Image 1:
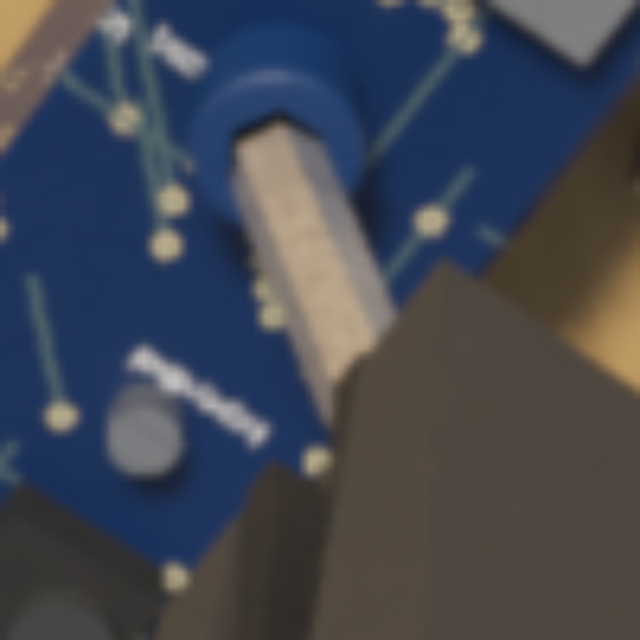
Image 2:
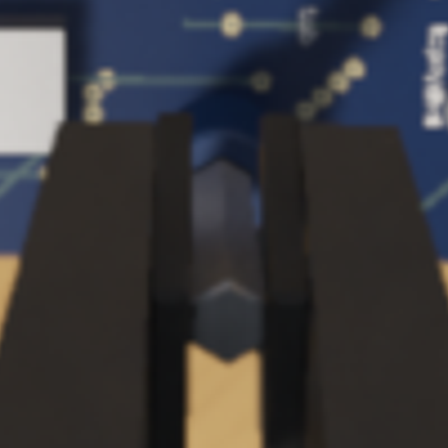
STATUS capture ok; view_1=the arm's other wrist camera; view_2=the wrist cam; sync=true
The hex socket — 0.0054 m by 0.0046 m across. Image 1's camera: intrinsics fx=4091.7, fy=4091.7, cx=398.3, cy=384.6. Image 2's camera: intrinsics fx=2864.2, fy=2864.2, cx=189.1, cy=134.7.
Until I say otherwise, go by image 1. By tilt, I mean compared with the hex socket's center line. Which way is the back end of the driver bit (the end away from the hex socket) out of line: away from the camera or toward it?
Away from the camera
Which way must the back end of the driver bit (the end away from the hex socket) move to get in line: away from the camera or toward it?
Toward it
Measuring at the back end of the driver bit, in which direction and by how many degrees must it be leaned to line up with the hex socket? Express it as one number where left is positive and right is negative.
+15°
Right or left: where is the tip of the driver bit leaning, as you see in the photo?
left
